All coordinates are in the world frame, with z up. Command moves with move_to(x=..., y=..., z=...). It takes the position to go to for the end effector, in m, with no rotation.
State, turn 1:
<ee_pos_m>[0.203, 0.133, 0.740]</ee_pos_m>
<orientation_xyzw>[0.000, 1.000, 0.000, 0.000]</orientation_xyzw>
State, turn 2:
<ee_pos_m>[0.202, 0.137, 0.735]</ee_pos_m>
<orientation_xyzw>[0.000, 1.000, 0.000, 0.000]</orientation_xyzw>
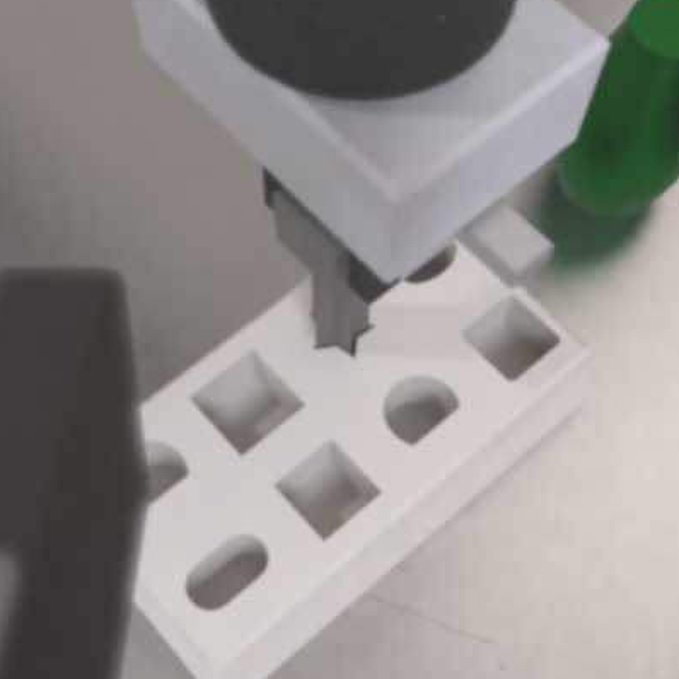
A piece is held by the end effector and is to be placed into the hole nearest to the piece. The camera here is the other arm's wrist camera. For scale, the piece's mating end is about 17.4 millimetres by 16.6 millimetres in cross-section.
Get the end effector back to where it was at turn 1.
move_to(x=0.203, y=0.133, z=0.740)
